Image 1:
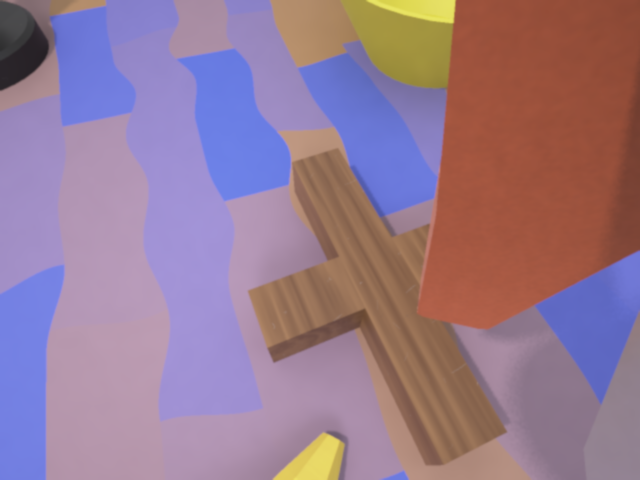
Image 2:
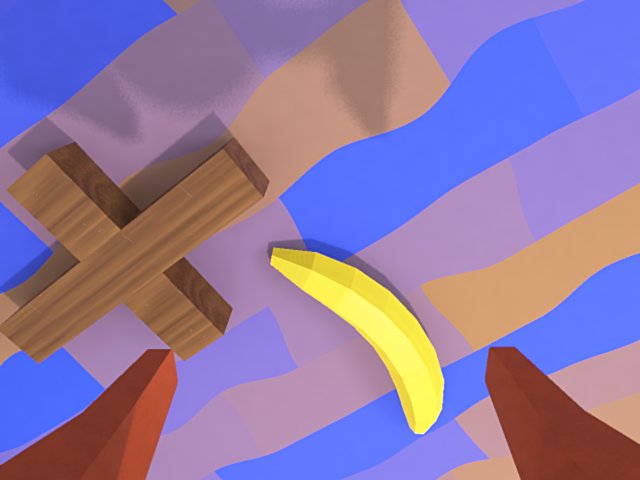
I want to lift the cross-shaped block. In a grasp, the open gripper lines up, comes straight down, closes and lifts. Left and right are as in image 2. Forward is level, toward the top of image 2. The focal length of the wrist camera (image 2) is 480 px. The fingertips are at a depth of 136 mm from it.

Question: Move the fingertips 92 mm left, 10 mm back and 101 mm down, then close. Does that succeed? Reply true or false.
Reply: true

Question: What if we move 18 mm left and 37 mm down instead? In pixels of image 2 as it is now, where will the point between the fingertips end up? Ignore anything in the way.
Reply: (277, 297)

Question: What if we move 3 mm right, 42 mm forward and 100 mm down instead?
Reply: (337, 143)

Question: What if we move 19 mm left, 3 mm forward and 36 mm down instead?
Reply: (275, 291)

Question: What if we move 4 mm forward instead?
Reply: (330, 352)

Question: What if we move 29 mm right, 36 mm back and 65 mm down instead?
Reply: (395, 338)

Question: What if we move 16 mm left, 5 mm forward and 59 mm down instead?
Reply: (288, 259)

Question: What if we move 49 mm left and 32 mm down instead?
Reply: (188, 304)
